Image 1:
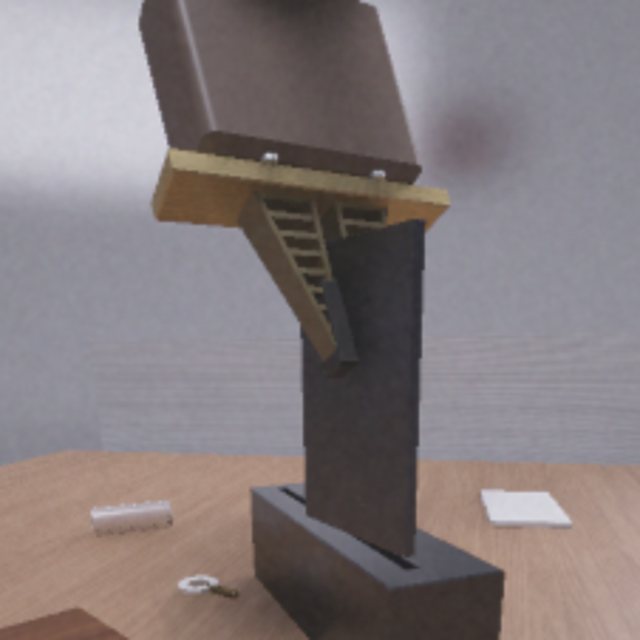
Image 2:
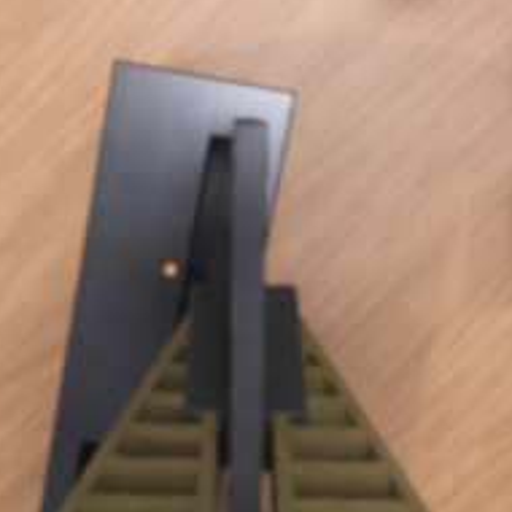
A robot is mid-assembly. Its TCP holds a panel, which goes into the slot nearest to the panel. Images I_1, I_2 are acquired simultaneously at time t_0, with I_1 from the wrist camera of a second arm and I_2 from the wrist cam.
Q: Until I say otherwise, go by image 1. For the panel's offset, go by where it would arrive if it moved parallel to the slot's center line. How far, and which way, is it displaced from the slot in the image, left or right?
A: 5.2 mm left

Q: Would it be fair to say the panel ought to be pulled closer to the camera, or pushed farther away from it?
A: pushed
